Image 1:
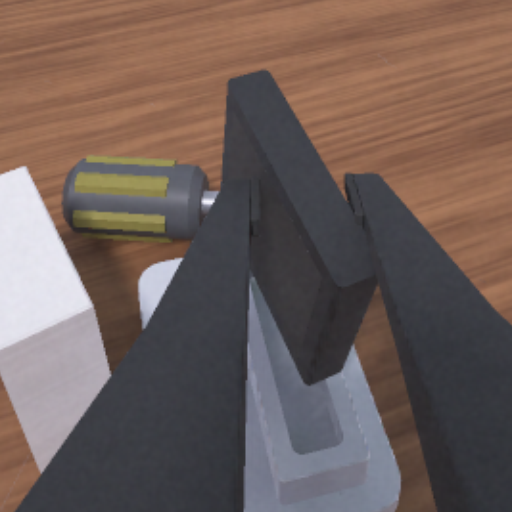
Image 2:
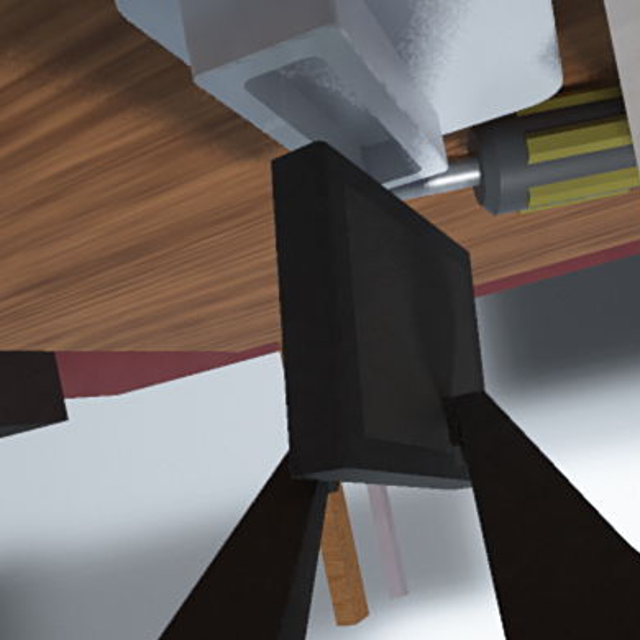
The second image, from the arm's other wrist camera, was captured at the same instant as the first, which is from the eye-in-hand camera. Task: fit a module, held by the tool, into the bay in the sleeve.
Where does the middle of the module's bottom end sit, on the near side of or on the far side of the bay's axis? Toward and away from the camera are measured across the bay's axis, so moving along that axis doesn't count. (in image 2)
far side

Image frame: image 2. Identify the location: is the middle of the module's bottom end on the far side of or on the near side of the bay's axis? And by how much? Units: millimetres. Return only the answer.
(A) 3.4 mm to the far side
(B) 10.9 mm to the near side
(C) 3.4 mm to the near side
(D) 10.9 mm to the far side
D

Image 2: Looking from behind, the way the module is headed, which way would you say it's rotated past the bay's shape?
Counterclockwise.

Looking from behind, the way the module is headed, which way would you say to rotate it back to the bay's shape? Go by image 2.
Clockwise.

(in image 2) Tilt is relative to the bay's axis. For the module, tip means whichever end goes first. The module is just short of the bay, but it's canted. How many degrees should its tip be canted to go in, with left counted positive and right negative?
+6°

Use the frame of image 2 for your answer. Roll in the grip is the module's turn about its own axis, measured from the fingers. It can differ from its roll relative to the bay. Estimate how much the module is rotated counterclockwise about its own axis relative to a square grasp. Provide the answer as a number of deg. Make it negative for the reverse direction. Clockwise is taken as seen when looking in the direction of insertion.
+23

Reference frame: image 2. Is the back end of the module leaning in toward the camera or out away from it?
toward

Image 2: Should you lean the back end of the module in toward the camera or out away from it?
away
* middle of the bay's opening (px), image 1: (289, 341)
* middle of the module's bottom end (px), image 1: (276, 278)
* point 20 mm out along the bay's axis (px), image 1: (289, 293)
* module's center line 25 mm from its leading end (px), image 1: (286, 228)
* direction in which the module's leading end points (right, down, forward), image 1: [-0.10, 0.68, 0.73]
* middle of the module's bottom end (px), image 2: (385, 215)
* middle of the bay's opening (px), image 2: (350, 136)
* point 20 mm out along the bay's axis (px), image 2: (373, 248)
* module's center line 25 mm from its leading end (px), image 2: (397, 342)
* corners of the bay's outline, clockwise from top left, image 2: (237, 83), (318, 52), (424, 170), (369, 187)
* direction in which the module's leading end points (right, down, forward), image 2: [-0.09, -0.98, 0.17]
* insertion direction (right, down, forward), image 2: [-0.20, -0.98, -0.01]
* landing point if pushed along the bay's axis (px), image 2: (372, 154)
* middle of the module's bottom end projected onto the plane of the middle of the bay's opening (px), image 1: (277, 305)

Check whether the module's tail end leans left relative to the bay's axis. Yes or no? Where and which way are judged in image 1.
no
